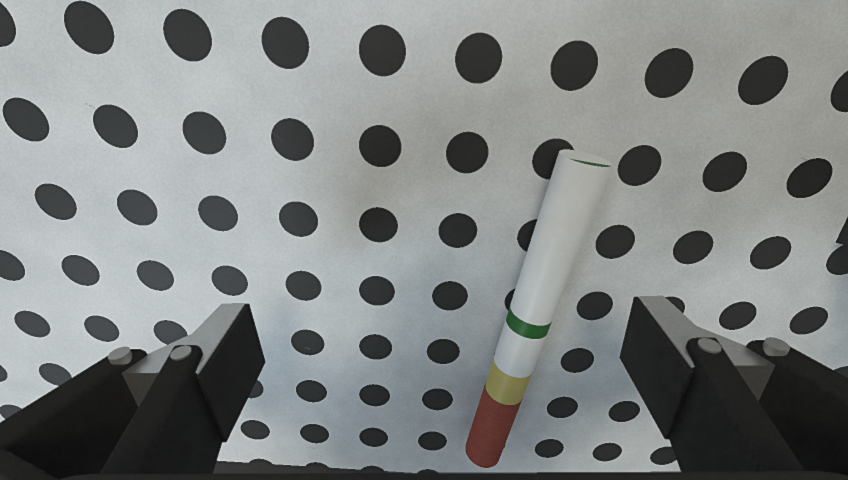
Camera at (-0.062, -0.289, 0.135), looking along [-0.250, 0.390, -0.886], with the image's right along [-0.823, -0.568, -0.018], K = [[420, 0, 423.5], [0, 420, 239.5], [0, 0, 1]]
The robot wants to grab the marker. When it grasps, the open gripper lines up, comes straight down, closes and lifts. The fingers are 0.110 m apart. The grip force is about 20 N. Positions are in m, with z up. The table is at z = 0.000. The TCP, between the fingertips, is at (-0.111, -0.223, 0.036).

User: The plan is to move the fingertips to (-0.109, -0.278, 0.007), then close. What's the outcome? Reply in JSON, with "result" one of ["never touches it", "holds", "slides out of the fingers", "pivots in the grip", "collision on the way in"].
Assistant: {"result": "holds"}

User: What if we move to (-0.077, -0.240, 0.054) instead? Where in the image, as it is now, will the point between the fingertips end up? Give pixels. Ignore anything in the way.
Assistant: (362, 264)

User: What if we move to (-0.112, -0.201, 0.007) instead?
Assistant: (406, 319)

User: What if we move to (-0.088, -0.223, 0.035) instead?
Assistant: (372, 291)

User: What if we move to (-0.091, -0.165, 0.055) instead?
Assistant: (273, 466)
